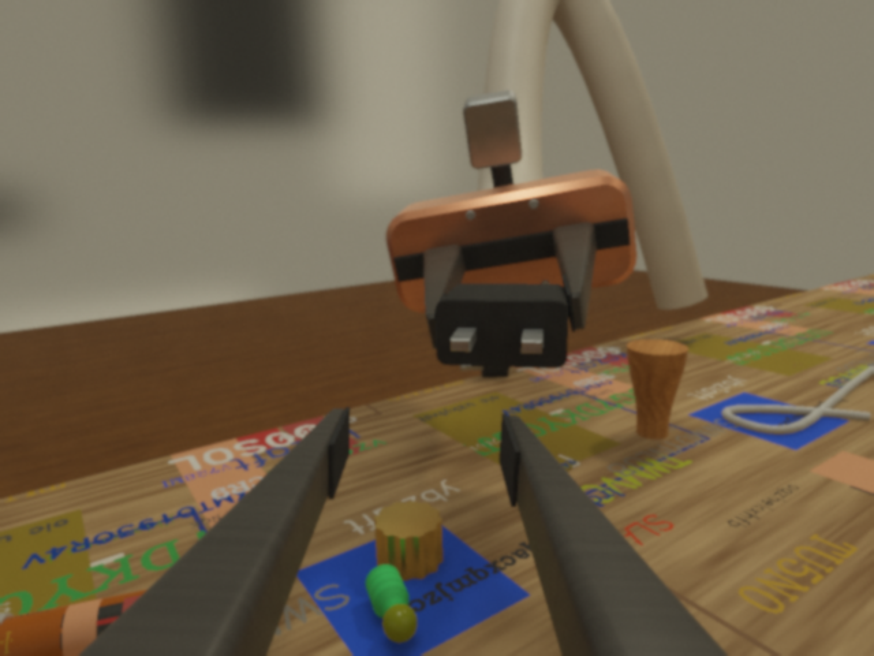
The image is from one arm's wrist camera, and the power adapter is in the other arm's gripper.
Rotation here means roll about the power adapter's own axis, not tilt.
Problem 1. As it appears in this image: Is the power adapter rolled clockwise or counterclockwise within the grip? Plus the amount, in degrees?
clockwise, 9 degrees

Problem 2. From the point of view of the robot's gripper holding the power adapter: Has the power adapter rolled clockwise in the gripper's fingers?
no
